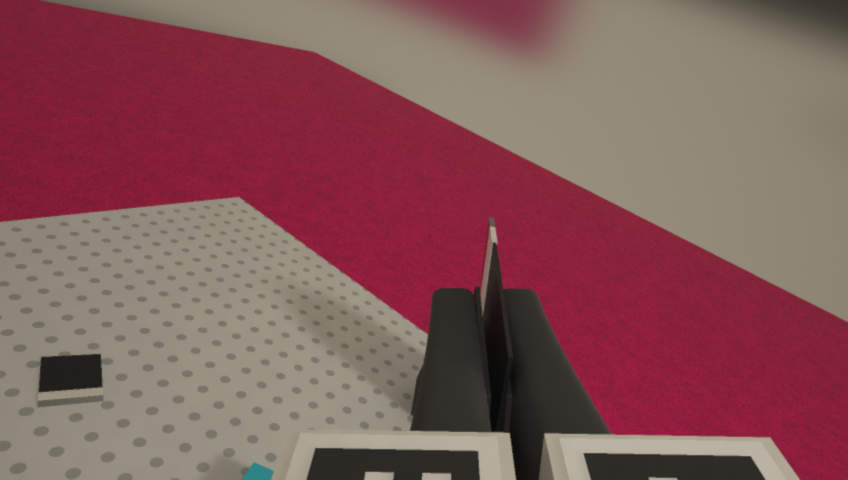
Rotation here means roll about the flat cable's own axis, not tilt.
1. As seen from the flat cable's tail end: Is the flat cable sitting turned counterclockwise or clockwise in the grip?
Clockwise

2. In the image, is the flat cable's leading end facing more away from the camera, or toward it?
Away

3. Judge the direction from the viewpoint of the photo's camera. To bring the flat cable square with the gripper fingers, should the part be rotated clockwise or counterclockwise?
Counterclockwise

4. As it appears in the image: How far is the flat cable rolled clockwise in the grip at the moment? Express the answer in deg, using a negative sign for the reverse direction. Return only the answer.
4
